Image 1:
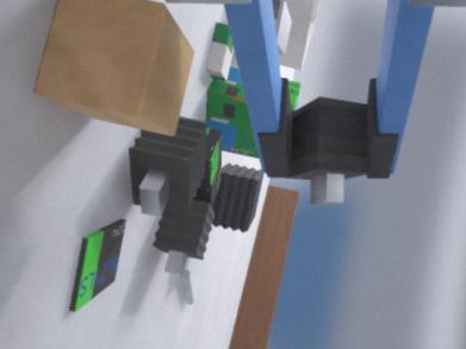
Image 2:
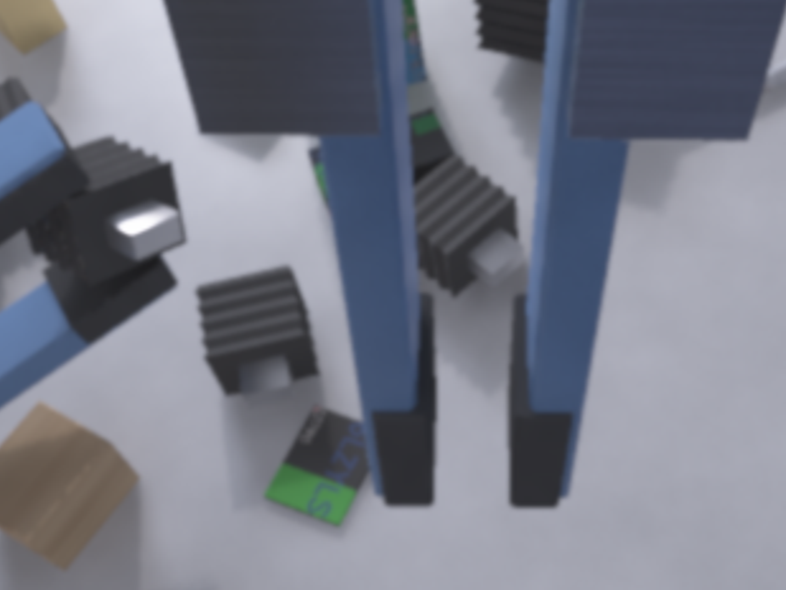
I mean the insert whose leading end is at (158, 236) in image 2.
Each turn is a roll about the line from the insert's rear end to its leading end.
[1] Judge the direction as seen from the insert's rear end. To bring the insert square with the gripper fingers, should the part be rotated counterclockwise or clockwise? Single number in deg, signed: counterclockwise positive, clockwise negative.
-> -28
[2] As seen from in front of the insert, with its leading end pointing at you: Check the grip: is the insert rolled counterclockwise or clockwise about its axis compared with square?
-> clockwise
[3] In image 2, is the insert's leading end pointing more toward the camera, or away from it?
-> toward
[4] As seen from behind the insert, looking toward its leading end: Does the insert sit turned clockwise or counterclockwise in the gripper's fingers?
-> counterclockwise
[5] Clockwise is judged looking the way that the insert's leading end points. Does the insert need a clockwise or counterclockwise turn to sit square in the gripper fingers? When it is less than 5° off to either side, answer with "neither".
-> clockwise
